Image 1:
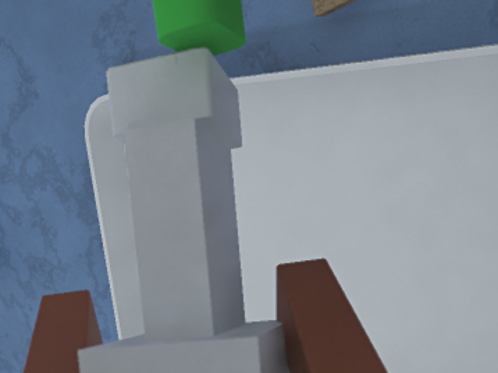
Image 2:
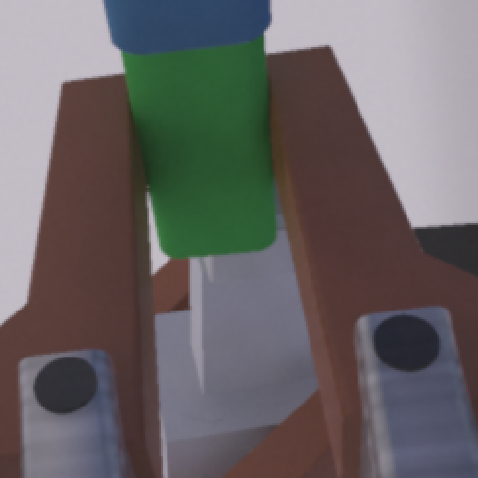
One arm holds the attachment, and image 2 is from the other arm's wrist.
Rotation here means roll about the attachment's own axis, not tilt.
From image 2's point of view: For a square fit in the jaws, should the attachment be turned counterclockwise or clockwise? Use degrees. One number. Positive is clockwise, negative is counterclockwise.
-16
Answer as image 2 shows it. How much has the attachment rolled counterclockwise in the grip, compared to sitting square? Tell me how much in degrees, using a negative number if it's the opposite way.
-16
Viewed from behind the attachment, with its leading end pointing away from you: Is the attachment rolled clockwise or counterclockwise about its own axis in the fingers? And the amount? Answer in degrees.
Counterclockwise, 16°
